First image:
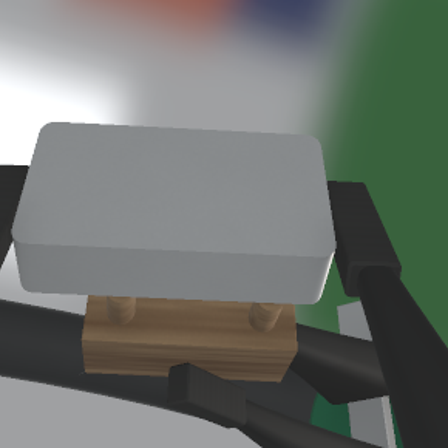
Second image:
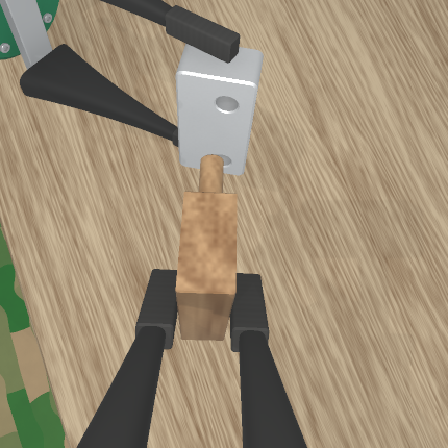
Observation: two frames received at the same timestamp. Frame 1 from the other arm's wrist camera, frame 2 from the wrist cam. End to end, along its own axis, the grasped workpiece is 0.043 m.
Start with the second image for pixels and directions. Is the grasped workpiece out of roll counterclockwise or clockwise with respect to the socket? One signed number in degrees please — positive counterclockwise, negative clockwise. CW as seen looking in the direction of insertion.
-0.1

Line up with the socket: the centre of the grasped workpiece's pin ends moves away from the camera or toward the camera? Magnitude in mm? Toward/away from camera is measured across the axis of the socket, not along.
7.3 mm away

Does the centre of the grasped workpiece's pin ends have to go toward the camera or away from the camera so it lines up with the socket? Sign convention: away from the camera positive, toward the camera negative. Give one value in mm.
7.3

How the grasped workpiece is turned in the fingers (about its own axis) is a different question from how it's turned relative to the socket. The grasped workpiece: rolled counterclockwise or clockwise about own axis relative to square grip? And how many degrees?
0.0°

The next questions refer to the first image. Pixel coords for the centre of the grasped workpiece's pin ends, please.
(196, 290)

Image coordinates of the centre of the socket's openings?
(169, 217)

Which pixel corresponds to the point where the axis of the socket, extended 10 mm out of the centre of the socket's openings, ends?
(168, 244)

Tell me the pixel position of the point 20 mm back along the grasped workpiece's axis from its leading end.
(190, 320)

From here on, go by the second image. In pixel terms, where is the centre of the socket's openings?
(223, 135)

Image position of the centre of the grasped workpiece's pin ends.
(210, 187)

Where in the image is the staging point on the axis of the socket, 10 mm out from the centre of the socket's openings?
(219, 156)

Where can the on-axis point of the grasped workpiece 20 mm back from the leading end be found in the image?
(207, 244)

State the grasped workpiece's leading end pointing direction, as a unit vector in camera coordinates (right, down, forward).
[0.01, -0.82, 0.58]

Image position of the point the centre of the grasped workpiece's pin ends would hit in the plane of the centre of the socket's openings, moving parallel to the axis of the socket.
(224, 123)

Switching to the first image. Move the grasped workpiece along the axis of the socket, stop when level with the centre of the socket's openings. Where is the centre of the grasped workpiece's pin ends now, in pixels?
(204, 219)
